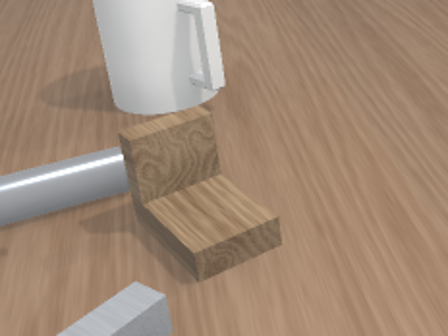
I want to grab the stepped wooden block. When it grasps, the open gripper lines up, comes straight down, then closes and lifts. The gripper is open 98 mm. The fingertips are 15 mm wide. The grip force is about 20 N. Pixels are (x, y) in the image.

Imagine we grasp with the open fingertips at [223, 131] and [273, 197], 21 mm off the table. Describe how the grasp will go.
The fingers miss it, and close on air.
